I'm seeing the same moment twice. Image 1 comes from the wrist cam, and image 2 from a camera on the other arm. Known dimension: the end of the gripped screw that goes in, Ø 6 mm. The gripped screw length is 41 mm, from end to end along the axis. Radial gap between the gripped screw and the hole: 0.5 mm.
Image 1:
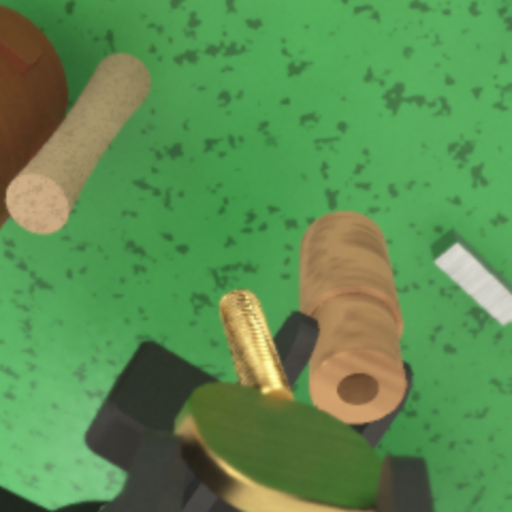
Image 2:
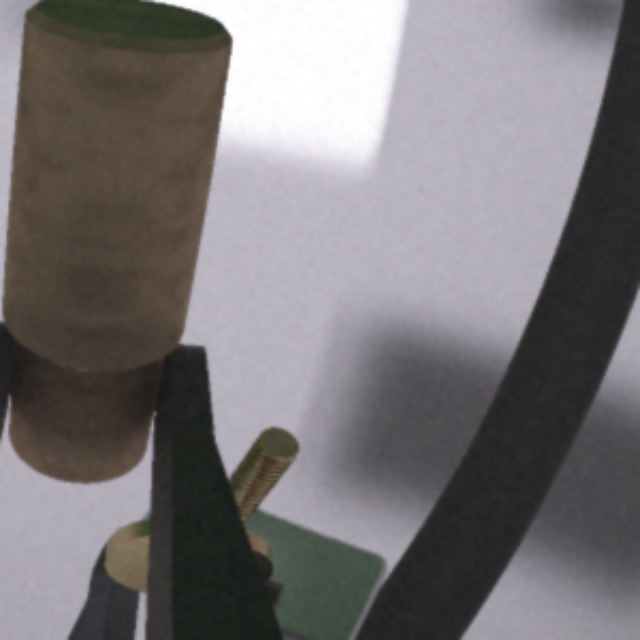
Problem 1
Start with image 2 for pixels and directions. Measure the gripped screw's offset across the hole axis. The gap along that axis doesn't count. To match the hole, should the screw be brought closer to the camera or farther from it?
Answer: Closer
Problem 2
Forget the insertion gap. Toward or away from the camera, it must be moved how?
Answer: Toward the camera
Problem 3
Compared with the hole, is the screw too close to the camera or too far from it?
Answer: Too far
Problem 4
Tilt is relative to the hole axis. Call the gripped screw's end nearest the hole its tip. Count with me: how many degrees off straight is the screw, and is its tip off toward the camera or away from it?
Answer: 3.5 degrees, toward the camera.
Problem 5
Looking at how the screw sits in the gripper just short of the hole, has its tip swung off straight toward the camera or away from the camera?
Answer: Its tip has swung 3.5° toward the camera.
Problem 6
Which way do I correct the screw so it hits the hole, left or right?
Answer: left
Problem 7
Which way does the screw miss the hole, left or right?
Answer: right
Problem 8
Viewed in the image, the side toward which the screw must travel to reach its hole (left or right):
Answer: Left
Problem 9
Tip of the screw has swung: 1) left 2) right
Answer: 2
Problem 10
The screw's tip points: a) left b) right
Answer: b
